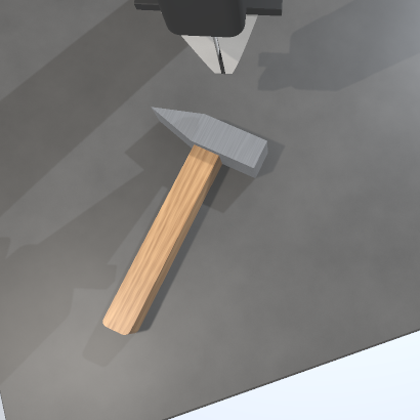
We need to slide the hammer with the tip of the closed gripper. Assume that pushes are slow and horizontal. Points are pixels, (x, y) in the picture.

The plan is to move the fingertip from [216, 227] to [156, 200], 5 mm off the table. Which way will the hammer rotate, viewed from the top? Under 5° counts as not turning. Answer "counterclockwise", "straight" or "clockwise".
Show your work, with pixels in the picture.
In the picture, it goes mostly left.
The center of mass is at [213, 150]. Projected to the push's height, it's at [214, 154].
The push's line passes below the center of mass.
Pushing left, below the center of mass, turns it clockwise.
Answer: clockwise
